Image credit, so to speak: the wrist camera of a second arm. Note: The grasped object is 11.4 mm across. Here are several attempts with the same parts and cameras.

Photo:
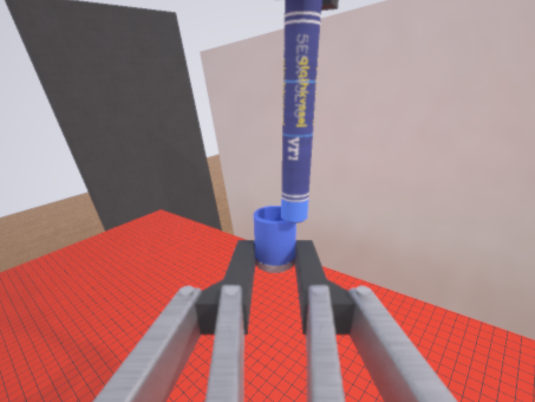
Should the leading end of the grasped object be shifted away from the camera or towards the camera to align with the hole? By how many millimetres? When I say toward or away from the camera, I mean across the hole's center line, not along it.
Away, 6.7 mm
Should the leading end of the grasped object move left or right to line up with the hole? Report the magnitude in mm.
Left, 8.5 mm
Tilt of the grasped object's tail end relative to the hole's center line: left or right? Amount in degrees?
0°
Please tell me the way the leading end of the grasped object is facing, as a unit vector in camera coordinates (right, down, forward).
[0.00, 0.88, 0.48]

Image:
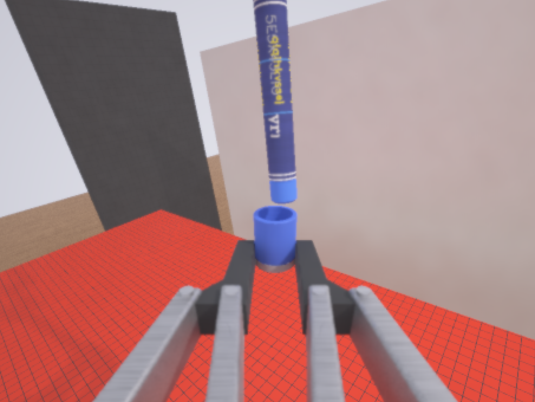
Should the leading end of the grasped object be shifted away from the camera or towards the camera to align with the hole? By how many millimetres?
Away, 2.8 mm
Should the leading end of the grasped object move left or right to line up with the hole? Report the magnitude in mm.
Left, 4.0 mm
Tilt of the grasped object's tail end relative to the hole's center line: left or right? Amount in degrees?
Left, 5°
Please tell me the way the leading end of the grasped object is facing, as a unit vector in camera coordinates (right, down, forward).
[0.08, 0.92, 0.39]

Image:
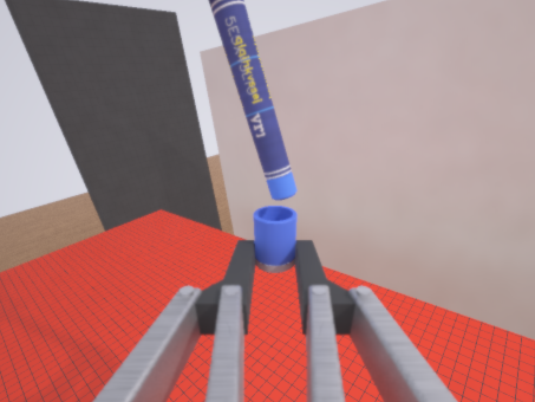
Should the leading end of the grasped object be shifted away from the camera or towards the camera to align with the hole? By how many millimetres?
Away, 2.4 mm
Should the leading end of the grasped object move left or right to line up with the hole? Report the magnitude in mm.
Left, 4.3 mm
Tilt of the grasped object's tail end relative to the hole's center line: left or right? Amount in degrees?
Left, 17°
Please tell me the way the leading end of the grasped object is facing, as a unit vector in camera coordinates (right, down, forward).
[0.29, 0.87, 0.39]

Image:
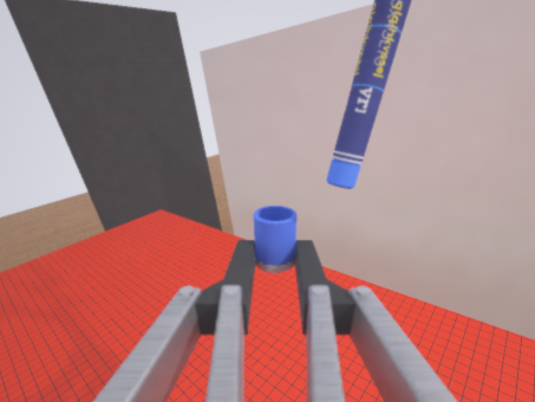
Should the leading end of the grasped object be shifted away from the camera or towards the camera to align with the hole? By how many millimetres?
Away, 7.2 mm
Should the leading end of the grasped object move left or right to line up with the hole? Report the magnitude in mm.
Left, 26.5 mm
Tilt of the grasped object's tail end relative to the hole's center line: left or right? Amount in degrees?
Right, 11°
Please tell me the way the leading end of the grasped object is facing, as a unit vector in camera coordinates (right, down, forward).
[-0.20, 0.92, 0.35]

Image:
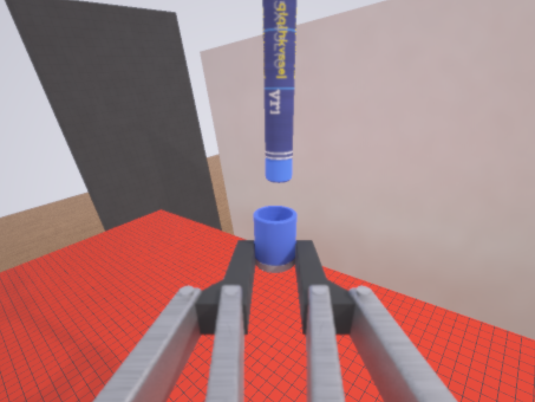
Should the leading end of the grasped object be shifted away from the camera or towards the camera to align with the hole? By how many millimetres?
Towards, 0.7 mm
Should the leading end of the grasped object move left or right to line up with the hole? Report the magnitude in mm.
Left, 1.5 mm
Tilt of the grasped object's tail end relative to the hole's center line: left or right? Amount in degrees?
0°
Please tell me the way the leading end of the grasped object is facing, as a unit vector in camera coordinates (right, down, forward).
[0.00, 0.88, 0.48]
